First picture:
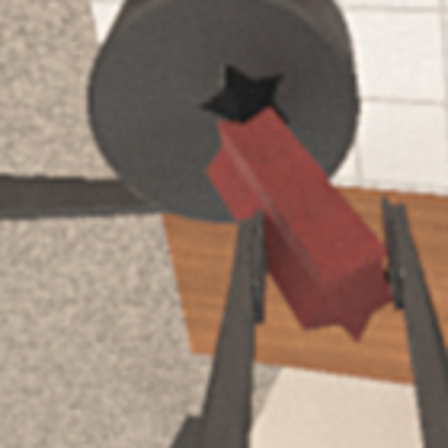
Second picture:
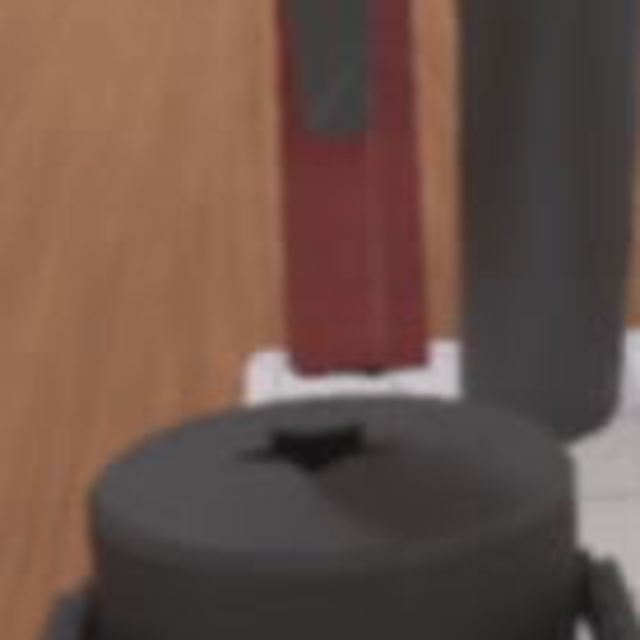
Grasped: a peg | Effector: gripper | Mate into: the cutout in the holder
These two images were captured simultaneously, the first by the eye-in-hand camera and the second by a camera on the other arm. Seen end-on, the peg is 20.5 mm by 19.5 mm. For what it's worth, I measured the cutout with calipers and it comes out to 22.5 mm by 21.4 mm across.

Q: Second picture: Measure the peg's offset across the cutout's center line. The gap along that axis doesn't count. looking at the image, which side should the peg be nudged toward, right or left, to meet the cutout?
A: left

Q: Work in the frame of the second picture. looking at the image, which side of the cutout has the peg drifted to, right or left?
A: right

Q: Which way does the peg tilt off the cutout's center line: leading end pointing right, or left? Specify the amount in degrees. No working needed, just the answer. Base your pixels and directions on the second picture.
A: Left, 2°

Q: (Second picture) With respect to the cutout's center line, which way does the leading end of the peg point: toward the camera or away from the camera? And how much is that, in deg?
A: Toward, 22°

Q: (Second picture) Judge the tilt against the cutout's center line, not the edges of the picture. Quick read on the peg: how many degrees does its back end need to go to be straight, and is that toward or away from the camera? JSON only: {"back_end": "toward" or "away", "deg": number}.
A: {"back_end": "toward", "deg": 22}

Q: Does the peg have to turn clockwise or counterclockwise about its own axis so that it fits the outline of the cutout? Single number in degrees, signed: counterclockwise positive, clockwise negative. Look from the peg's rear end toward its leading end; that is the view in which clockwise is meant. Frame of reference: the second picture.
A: -16

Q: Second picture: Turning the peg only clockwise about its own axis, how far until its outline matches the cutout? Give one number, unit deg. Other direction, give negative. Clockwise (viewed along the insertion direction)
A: 16
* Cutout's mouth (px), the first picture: (246, 104)
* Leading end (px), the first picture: (247, 147)
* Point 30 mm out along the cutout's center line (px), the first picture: (238, 171)
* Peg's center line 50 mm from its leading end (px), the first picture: (334, 268)
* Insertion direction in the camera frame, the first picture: [-0.06, -0.40, 0.92]
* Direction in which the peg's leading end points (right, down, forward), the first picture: [-0.43, -0.35, 0.83]
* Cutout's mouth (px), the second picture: (315, 446)
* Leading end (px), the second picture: (353, 373)
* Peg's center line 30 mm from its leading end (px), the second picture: (344, 163)
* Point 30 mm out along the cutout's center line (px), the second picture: (301, 234)
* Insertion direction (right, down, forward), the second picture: [0.06, 0.98, 0.20]
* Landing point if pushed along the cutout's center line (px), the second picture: (357, 443)
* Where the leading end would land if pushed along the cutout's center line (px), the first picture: (249, 125)
